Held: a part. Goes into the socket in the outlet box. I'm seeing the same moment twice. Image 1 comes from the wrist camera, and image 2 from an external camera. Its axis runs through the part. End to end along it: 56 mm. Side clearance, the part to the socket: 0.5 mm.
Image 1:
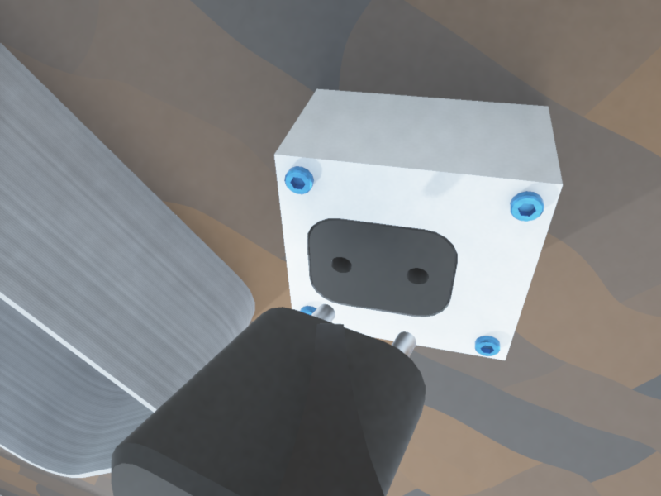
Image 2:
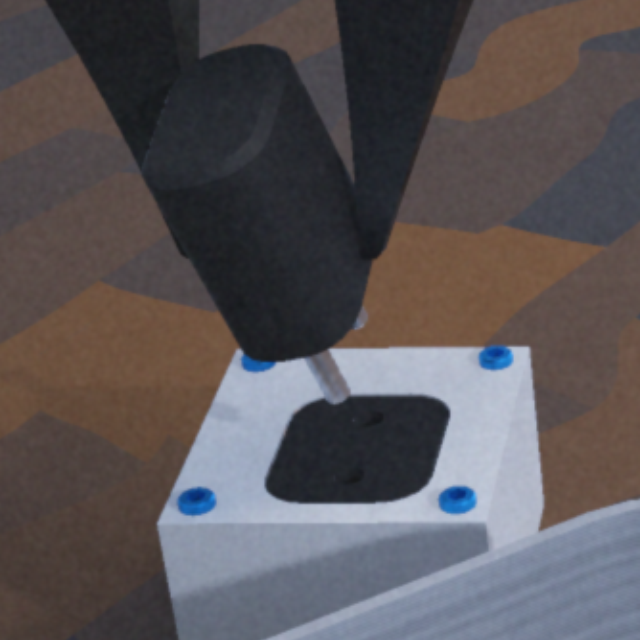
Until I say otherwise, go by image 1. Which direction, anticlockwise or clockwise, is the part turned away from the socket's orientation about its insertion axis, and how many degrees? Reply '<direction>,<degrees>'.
clockwise,2
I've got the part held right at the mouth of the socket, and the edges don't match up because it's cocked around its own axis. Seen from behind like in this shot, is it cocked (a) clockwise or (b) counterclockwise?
a
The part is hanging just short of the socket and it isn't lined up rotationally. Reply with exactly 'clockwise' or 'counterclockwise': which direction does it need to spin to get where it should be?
counterclockwise
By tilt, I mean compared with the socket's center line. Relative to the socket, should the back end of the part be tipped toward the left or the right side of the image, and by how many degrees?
Toward the right side, 14 degrees
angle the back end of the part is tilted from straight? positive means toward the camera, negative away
+12°
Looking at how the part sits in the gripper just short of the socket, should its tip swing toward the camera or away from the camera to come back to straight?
Its tip should swing 12° toward the camera.
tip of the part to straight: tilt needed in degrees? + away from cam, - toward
-12°
